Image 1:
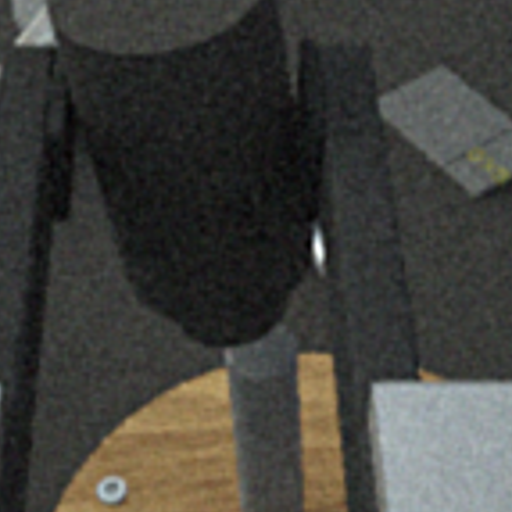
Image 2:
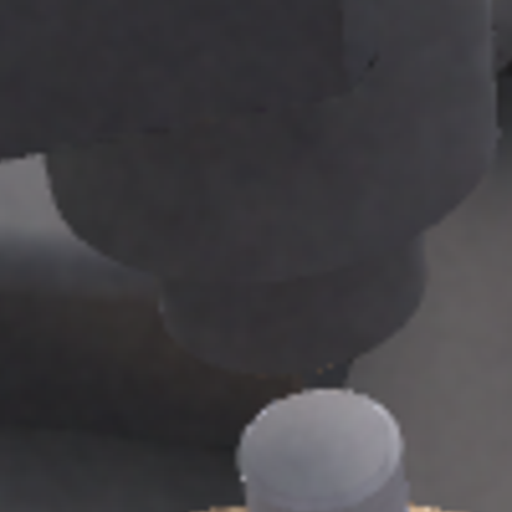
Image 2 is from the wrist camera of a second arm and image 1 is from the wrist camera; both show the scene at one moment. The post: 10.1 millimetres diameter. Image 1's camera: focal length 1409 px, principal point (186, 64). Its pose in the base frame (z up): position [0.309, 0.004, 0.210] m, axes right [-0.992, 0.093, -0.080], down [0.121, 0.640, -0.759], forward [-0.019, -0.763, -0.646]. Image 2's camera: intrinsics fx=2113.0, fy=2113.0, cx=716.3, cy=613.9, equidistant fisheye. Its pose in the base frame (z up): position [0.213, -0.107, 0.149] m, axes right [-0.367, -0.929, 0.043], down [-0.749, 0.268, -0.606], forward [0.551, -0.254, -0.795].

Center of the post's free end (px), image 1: (261, 345)
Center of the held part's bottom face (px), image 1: (230, 302)
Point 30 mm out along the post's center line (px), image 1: (250, 194)
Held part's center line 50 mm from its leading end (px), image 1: (165, 14)
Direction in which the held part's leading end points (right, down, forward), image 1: [0.17, 0.75, 0.64]
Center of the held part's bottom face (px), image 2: (293, 289)
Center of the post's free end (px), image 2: (318, 442)
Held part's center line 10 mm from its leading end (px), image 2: (273, 151)
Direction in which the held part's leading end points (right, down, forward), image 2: [-0.02, 0.67, 0.74]
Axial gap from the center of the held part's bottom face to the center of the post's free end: 9.6 mm
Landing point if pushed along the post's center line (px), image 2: (309, 400)
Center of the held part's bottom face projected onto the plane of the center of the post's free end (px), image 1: (234, 346)

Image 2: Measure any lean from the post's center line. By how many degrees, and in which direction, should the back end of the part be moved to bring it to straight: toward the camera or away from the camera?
5°, toward the camera

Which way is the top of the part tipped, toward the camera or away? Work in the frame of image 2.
away

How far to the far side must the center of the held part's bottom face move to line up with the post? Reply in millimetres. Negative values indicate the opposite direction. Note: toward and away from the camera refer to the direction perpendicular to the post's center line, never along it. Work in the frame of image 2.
-3.7

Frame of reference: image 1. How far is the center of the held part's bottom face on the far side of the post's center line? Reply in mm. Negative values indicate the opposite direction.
0.1
